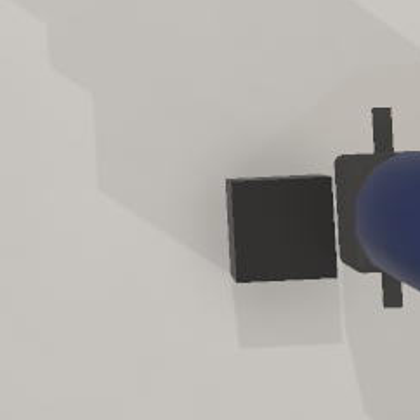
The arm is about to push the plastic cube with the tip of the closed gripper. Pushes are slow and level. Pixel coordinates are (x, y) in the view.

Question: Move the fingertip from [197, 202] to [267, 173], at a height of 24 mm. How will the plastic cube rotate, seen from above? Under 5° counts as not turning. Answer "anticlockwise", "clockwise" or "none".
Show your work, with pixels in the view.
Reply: In the view, it goes mostly right.
The center of mass is at [279, 227].
The push's line passes above the center of mass.
Pushing right, above the center of mass, turns it clockwise.
Answer: clockwise
